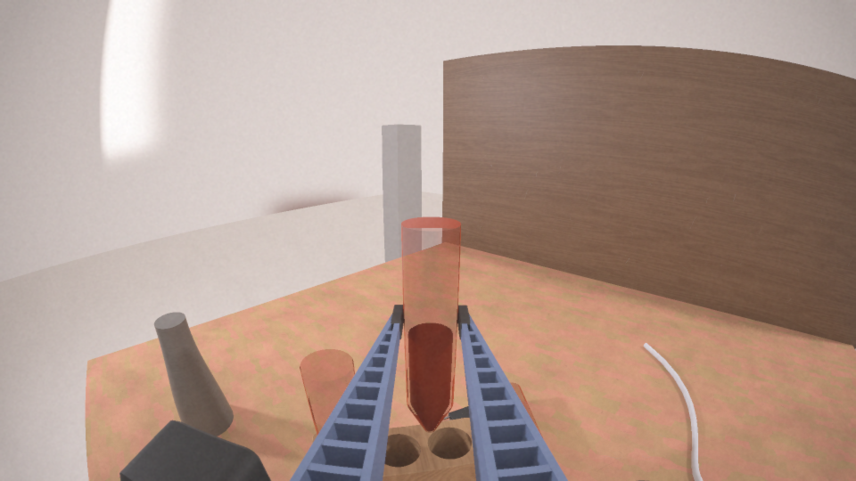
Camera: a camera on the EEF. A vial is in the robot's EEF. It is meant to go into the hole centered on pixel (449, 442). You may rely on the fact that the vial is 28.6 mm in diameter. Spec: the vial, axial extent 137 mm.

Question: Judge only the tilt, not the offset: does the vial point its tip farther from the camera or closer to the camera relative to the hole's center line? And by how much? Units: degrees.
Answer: 0 deg
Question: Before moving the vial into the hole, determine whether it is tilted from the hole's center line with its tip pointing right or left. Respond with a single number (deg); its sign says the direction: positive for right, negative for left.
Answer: 0
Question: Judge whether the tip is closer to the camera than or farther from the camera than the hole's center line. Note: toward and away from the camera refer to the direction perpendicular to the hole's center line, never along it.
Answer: Farther
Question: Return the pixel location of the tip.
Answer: [429, 428]
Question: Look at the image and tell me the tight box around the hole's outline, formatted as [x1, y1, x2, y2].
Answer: [427, 427, 471, 459]
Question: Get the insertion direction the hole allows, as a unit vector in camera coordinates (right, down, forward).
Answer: [0.00, 0.96, 0.28]
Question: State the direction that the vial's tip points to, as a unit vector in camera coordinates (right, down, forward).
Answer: [0.00, 0.96, 0.28]
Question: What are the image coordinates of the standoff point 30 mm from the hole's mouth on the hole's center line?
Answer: [451, 412]
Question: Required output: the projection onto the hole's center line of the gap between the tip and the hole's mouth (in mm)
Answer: 7.9 mm
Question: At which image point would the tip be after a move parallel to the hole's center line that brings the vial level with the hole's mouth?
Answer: [429, 436]
